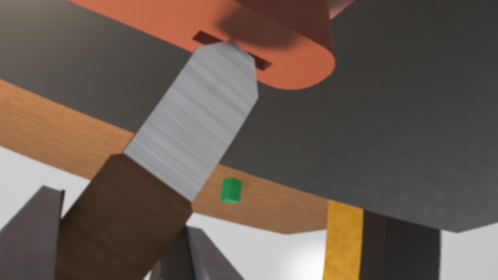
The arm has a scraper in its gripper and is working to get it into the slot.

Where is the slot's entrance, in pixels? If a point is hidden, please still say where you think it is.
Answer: [233, 51]

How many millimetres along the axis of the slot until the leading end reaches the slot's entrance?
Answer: 1.5 mm

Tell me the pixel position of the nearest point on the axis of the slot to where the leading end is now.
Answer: [233, 56]

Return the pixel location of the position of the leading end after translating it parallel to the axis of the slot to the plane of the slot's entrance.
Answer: [242, 45]

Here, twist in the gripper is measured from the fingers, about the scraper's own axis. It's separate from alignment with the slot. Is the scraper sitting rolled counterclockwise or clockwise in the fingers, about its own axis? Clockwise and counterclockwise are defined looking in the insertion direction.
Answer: Counterclockwise

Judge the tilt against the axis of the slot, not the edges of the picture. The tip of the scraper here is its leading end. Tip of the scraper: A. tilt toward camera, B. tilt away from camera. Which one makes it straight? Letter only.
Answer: B

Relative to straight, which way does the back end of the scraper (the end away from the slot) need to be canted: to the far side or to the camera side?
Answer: Camera side

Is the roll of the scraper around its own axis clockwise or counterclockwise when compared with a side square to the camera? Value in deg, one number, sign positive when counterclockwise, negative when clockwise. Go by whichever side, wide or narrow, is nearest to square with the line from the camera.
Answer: -17

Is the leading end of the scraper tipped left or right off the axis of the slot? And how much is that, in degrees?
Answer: 24 degrees right

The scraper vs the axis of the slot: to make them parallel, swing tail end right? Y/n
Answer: Yes

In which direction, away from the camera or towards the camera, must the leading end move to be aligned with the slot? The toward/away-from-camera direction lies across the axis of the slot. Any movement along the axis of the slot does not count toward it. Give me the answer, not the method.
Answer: Away

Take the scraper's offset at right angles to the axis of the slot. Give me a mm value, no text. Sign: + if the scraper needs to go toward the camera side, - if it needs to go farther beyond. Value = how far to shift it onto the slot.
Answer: -3.2
